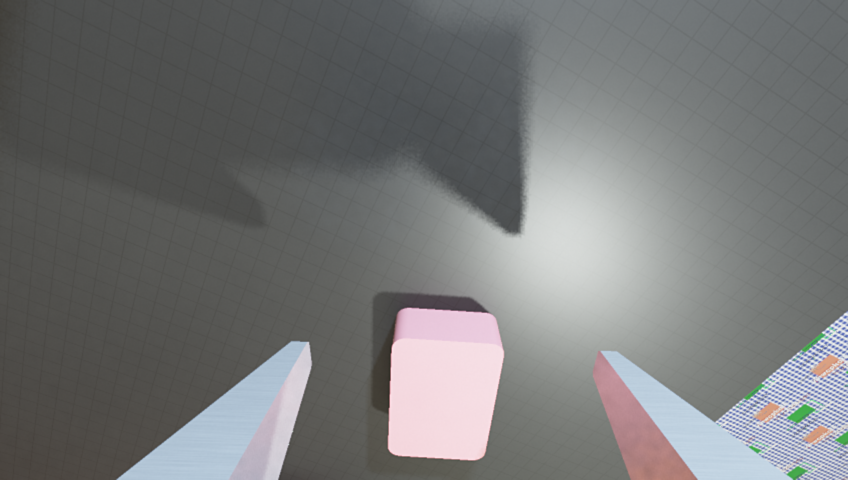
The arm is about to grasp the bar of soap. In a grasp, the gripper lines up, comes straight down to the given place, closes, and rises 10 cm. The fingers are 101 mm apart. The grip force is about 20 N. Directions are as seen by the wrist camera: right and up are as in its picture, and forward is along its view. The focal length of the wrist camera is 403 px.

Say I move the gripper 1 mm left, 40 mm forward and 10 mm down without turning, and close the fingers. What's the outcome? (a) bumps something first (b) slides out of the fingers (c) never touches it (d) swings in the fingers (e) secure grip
c
